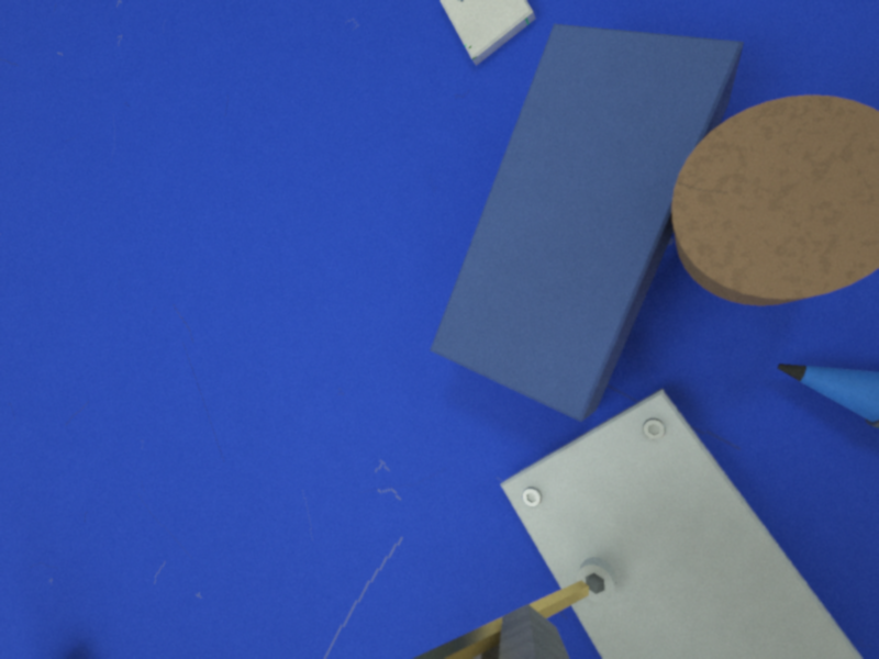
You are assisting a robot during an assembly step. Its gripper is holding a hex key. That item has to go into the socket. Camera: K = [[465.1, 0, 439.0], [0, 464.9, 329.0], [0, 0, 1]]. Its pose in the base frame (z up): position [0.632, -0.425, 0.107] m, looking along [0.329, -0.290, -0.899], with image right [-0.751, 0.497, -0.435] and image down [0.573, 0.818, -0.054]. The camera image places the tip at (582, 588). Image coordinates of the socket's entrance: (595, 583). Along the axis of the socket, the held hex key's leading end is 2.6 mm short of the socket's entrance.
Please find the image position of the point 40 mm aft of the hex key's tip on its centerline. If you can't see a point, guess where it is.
(460, 649)

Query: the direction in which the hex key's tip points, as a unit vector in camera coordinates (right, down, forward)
[0.62, 0.22, 0.75]

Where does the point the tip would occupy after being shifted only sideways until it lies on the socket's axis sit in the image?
(593, 589)

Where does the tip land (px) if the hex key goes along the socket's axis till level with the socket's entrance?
(584, 583)

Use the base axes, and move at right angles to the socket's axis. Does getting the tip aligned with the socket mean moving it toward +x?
No

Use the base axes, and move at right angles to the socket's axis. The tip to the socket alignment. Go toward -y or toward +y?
+y

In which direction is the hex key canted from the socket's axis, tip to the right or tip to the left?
Right

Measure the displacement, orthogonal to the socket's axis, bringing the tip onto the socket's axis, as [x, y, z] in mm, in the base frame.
[-1.9, 0.8, 0.0]

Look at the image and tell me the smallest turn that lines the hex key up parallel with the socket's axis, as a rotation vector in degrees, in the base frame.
[-16, -6, 0]

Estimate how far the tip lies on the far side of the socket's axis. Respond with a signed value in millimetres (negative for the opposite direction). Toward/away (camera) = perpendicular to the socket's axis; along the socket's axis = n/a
1.0

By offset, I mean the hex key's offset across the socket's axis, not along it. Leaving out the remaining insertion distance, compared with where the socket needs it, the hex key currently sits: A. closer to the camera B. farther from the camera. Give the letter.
B

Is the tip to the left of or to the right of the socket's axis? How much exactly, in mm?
Left, 1.8 mm

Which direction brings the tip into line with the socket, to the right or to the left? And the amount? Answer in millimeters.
Right, 1.8 mm

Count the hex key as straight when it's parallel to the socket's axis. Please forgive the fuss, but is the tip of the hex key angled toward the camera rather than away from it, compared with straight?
No

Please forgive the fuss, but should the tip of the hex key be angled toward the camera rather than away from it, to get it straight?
Yes

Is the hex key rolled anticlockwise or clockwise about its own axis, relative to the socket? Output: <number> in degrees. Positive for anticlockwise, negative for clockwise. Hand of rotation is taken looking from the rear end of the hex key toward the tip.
1

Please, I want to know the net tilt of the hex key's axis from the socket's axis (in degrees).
17°
